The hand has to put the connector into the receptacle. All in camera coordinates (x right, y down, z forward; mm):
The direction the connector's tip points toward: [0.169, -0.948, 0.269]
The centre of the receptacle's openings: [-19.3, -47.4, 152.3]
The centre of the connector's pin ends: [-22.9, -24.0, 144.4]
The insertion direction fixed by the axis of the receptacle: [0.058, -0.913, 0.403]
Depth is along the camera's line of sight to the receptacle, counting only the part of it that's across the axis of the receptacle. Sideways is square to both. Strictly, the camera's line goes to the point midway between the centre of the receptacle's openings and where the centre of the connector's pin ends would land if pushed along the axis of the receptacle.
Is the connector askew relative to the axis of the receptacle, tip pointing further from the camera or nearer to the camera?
nearer

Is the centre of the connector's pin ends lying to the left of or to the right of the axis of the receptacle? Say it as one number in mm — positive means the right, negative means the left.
-2

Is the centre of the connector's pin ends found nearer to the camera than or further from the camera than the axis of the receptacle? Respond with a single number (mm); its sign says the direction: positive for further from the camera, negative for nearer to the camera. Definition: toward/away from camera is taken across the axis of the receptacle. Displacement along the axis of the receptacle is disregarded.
3

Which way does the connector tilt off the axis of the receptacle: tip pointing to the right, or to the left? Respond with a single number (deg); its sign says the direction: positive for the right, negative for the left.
5
